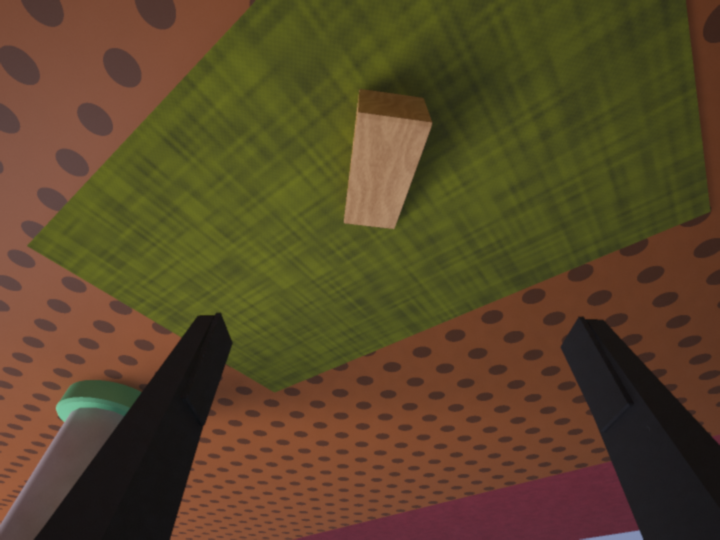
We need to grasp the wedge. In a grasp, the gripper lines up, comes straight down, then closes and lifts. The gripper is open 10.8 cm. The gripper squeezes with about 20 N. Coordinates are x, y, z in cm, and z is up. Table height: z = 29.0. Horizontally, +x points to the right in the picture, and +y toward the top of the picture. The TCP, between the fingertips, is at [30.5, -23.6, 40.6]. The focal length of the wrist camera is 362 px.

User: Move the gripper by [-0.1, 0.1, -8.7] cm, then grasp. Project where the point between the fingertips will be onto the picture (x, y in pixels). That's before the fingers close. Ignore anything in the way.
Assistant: [384, 189]

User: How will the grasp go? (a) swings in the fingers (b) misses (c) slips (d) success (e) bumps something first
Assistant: b

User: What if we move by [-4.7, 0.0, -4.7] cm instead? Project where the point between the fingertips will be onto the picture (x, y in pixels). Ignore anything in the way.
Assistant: [275, 238]

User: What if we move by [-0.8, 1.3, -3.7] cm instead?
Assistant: [371, 228]

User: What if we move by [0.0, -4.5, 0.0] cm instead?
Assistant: [389, 401]

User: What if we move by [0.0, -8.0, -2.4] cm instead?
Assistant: [383, 391]
